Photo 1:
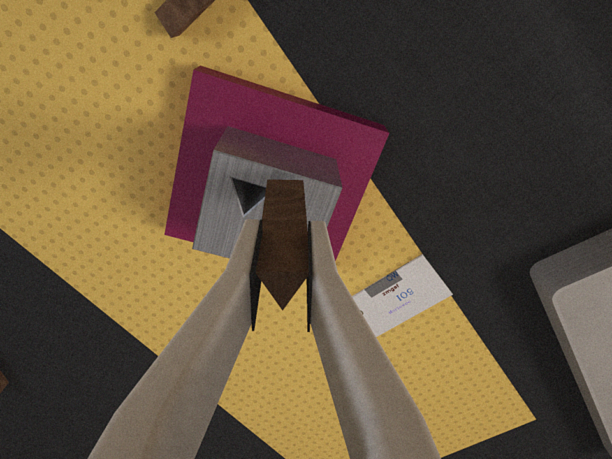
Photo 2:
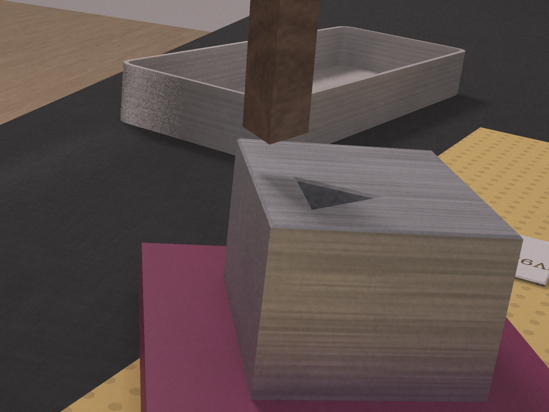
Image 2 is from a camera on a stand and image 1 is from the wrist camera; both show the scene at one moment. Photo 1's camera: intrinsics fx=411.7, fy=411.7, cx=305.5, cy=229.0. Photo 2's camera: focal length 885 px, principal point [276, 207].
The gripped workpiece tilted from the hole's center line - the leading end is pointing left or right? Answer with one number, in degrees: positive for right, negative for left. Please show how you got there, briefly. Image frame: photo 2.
Leading end at [273, 134]
30 mm back along its center line: [283, 4]
If it were straight, that would be at [288, 5]
The difference has a component of 5.1 px left
At about 4.47 px/mm, that's 5.1 / 4.47 = 1.1 mm
Its back end leans asin(1.1 / 30) = 2° that way, so its leading end points right
Answer: 2

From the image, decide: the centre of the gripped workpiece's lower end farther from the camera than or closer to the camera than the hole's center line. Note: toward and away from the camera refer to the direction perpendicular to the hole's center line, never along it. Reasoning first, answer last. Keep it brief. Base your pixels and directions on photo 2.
Photo 2: leading end at [273, 134], hole at [329, 193]
Photo 1: leading end at [285, 189], hole at [249, 194]
Let g be the gap along the axis, d the offset away from photo 2's camera, and s the offset to the right in photo 2
s ≈ -14.4 mm
In photo 2 it looks 12.0 mm out along the axis: 0.95 g + 0.32 d + 0.01 s = 12.0
In photo 1 it looks 14.6 mm across the axis (right is positive): 0.98 d - 0.22 s = 14.6
Solving: g = 8.9 mm, d = 11.7 mm
Answer: Farther

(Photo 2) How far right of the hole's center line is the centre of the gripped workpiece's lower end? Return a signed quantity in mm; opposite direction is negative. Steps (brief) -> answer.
Leading end at [273, 134], hole at [329, 193]
Gap along the axis ≈ 8.9 mm
Pushed straight in, it lands at [269, 170]
Its miss has a component of 62.2 px left
Scale that way ≈ 4.31 px/mm
Offset = 62.2 / 4.31 = 14.4 mm
Answer: -14.4

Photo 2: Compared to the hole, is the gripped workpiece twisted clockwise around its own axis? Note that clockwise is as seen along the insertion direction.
No
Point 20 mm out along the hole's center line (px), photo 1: [244, 214]
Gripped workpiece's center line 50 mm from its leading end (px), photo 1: [283, 244]
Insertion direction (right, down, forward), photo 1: [-0.01, -0.48, 0.88]
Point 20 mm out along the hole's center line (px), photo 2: [341, 107]
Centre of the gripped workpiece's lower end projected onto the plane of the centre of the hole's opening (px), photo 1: [285, 181]
